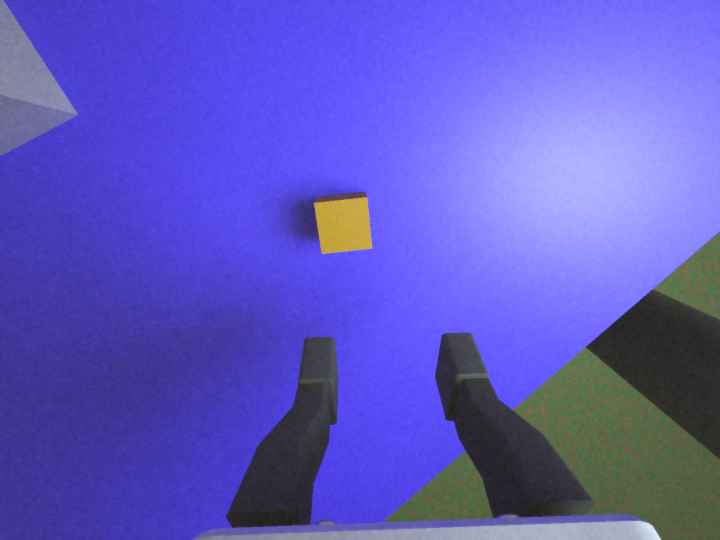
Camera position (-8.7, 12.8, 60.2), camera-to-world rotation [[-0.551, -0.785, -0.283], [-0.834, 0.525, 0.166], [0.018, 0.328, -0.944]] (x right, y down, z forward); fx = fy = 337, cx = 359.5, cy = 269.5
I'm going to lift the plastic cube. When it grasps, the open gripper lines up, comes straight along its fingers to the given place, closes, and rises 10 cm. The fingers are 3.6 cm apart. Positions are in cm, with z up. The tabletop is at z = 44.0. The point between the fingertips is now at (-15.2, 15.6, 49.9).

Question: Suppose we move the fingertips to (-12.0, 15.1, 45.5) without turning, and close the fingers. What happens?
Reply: It's held firmly, and lifts cleanly.
